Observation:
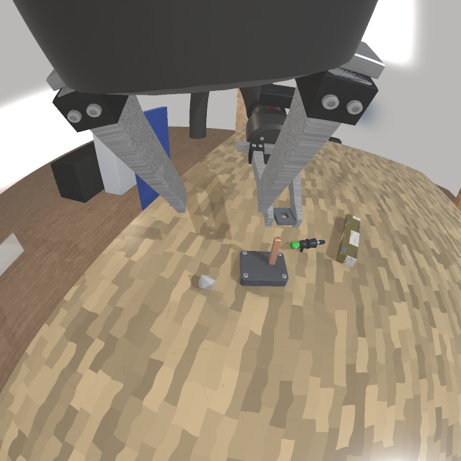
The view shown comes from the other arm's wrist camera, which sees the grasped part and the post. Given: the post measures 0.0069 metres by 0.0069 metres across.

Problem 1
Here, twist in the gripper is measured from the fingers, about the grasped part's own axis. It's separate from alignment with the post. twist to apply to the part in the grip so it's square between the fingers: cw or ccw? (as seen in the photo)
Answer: cw
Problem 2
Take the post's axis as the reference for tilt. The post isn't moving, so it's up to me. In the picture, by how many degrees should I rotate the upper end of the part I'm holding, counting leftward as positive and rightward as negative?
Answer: 9°
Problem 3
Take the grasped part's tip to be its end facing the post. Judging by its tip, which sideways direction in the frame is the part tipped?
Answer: Left
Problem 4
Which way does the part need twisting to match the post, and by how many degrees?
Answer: Clockwise, 12°
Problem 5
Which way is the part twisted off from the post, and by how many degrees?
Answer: Counterclockwise, 12°
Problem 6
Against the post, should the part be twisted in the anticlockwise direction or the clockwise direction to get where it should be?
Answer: clockwise
